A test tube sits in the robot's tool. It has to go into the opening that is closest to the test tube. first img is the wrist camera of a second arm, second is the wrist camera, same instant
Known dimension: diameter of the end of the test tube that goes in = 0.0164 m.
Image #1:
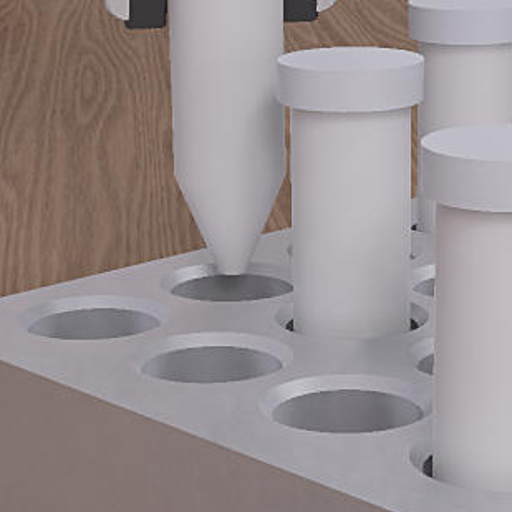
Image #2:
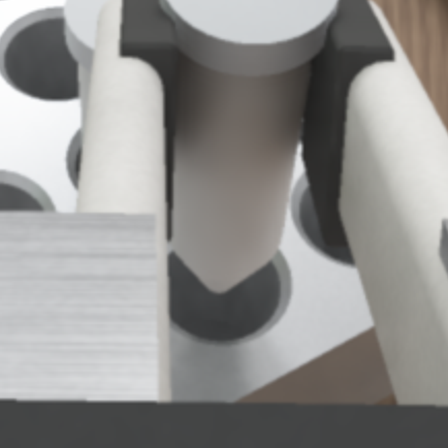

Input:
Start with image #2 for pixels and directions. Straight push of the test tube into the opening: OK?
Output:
Not yet. Move the test tube 0.001 m further from the camera. Then guide it straight in.
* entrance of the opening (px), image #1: [232, 281]
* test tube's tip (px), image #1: [232, 271]
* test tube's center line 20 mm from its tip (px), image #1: [229, 138]
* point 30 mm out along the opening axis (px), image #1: [226, 79]
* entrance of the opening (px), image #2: [219, 280]
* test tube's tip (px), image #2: [218, 280]
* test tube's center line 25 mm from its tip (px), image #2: [228, 183]
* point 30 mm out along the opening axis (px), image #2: [233, 161]
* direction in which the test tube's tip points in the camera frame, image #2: [-0.01, 0.62, 0.79]
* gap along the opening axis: 0.001 m
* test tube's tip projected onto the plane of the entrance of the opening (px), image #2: [218, 285]
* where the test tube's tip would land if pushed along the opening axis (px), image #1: [232, 279]
